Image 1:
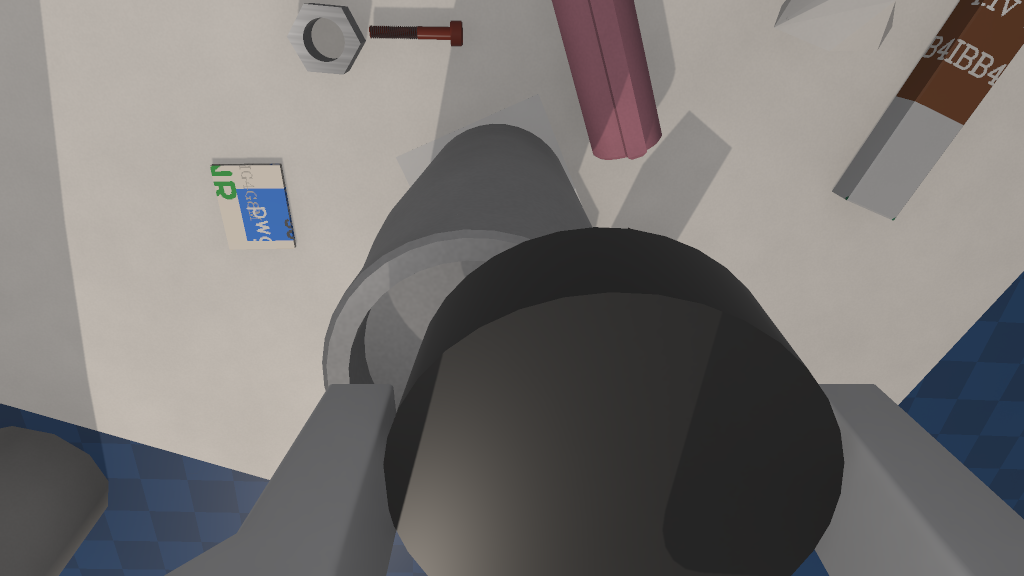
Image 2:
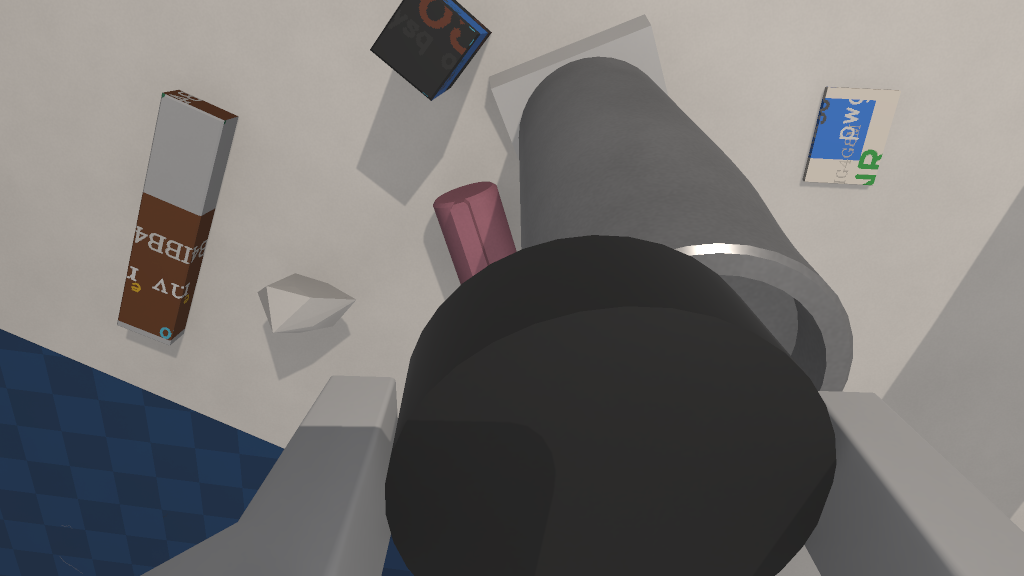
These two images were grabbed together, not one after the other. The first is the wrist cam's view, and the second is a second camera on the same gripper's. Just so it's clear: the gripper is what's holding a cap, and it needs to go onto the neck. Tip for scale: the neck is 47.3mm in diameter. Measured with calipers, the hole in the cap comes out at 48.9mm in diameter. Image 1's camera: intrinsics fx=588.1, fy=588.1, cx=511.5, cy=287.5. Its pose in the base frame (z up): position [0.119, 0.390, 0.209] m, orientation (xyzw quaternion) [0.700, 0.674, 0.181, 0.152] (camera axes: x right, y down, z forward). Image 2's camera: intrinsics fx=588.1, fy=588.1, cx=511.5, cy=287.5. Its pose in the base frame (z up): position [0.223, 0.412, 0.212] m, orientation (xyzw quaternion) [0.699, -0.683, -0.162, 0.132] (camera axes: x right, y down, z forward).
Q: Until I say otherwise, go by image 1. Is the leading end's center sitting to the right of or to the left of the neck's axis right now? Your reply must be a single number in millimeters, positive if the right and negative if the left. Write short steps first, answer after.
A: Leading end at [593, 396], neck at [476, 381]
Gap along the axis ≈ 4.4 mm
Pushed straight on, it lands at [590, 381]
Its miss has a component of 113.1 px to the right
Scale that way ≈ 6.58 px/mm
Offset = 113.1 / 6.58 = 17.2 mm
So: 17.2

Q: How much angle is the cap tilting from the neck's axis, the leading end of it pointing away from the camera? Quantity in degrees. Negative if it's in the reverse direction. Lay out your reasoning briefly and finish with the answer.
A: If it were straight, the cap would be seen about 32° from end-on
It's seen about 36° from end-on
Its rear end leans 36 - 32 = 4° further from the camera, so its leading end points nearer to the camera
So: -4

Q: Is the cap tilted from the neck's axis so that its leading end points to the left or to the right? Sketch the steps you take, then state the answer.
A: Leading end at [593, 396]
10 mm back along its center line: [599, 442]
If it were straight, that would be at [603, 437]
The difference has a component of 3.9 px to the left
At about 7.75 px/mm, that's 3.9 / 7.75 = 0.5 mm
Its rear end leans asin(0.5 / 10) = 3° that way, so its leading end points to the right
So: right

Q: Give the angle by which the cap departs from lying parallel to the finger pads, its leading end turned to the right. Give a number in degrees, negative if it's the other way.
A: 3
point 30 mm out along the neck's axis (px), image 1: [460, 526]
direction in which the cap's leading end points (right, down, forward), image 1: [0.05, -0.42, 0.90]
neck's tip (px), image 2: [694, 385]
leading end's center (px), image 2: [585, 401]
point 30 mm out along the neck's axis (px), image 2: [767, 565]
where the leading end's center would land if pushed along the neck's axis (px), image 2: [582, 382]

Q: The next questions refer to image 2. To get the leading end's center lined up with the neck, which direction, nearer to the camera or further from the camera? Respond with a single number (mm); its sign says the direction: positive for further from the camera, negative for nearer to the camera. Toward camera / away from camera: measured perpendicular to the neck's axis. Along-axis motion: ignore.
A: 5.9

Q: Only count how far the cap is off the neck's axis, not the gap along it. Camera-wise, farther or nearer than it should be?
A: Nearer

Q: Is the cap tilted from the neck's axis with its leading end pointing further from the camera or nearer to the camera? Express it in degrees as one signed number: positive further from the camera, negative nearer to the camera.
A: 3
